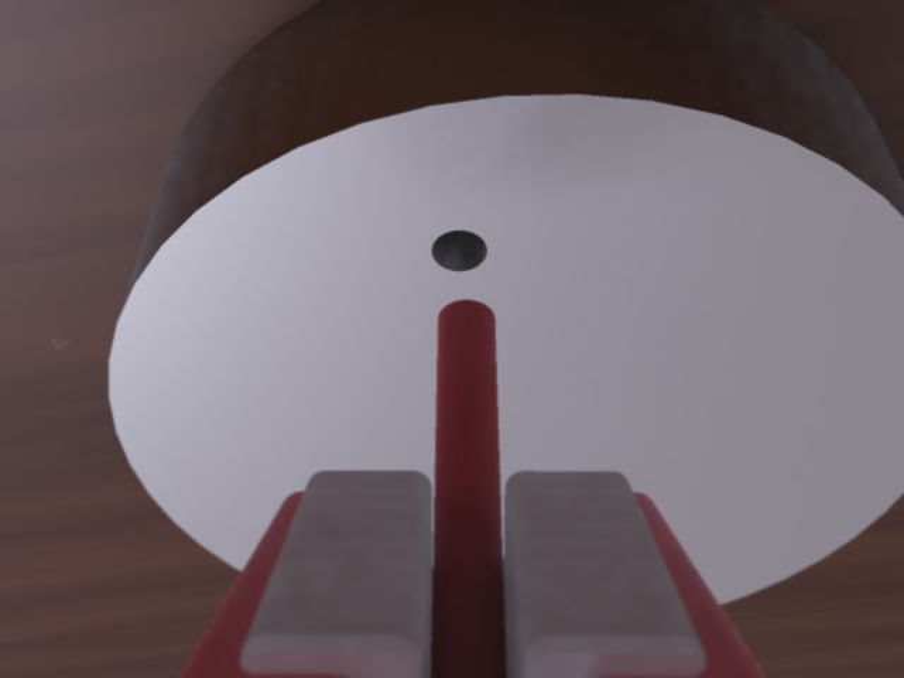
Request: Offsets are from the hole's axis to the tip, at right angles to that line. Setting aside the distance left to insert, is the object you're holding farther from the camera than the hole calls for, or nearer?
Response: Nearer
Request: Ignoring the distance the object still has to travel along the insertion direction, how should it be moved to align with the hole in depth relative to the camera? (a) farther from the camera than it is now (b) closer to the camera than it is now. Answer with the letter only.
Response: a
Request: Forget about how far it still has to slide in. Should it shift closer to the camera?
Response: No
